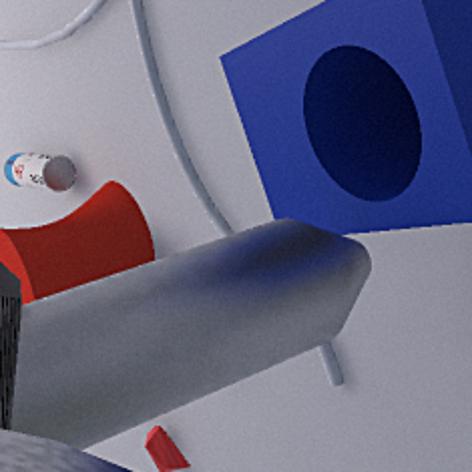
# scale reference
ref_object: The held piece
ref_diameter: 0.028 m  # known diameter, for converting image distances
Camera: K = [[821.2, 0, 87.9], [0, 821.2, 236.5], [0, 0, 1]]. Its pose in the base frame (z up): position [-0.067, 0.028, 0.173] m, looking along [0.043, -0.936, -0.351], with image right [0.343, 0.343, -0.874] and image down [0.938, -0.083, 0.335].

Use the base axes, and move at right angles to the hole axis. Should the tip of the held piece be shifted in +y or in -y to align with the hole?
+y

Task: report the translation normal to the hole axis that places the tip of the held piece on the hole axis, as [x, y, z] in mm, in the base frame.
[-28.1, 11.9, 0.0]

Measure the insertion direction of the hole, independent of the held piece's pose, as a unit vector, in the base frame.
[0.00, 0.00, -1.00]

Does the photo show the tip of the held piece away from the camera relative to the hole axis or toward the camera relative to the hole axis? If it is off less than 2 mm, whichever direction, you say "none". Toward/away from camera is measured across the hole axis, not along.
away

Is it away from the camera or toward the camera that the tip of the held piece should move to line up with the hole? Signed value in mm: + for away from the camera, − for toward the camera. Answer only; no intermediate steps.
-15.4

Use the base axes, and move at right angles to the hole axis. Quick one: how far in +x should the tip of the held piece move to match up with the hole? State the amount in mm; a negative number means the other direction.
-28.1

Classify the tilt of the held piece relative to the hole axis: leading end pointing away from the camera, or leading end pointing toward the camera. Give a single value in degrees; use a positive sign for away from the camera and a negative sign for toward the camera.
6

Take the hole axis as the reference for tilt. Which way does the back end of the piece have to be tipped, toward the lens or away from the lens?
Away from the lens

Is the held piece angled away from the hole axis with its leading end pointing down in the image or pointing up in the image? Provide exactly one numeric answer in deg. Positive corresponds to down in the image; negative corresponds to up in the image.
3

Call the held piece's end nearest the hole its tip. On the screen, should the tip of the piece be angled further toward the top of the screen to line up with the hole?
Yes
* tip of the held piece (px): (354, 259)
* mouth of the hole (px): (357, 125)
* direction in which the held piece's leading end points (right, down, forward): [0.86, -0.26, 0.44]
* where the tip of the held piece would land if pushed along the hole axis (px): (364, 255)
